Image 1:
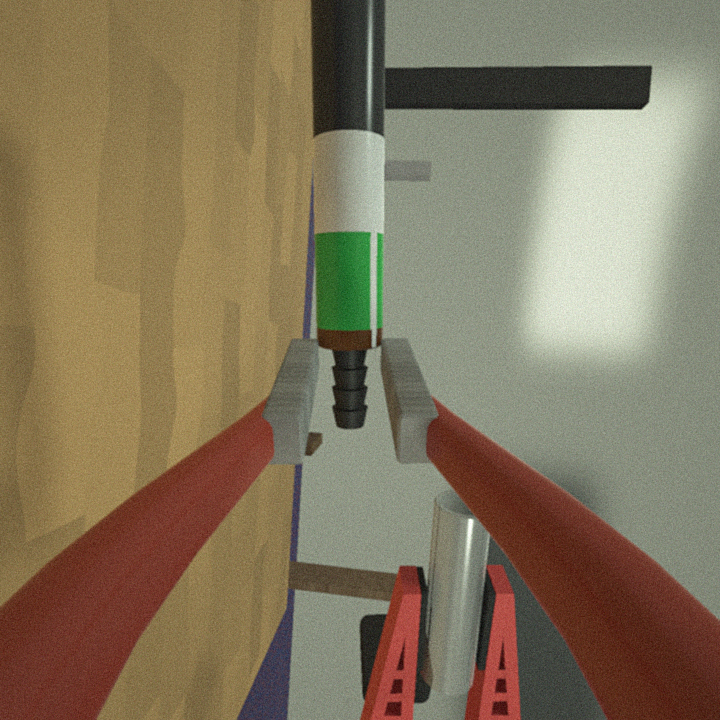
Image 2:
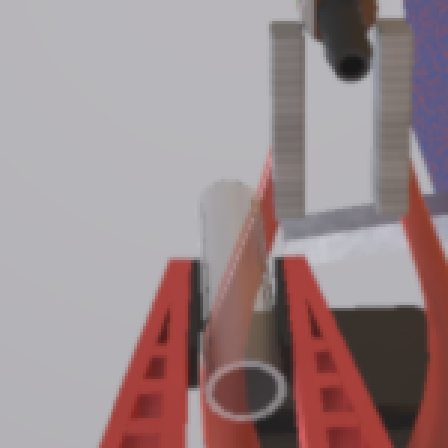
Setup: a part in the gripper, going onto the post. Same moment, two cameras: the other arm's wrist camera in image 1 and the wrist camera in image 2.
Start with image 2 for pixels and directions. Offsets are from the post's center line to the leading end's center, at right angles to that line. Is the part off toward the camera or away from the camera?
away from the camera

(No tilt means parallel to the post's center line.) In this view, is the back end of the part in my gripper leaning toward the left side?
No

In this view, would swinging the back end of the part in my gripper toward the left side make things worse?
No

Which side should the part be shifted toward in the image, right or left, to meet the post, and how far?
Right, 26.8 mm

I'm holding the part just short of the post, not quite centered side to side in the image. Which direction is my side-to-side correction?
Rightward.
